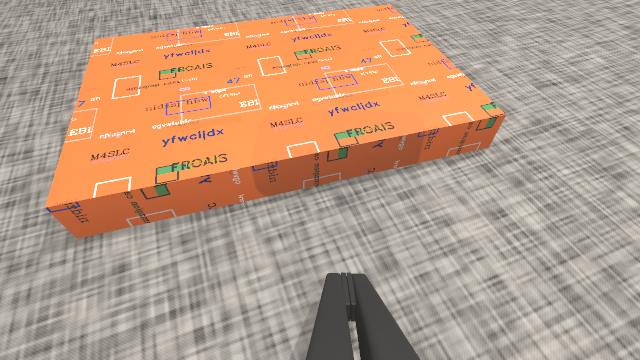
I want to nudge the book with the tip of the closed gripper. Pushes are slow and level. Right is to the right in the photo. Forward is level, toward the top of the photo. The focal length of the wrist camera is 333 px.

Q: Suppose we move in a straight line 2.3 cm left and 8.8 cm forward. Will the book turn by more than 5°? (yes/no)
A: no

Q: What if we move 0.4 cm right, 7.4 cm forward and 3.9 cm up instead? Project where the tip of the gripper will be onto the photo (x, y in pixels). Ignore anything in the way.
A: (351, 72)

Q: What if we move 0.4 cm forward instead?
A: (345, 270)

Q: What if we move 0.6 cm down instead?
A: (344, 286)
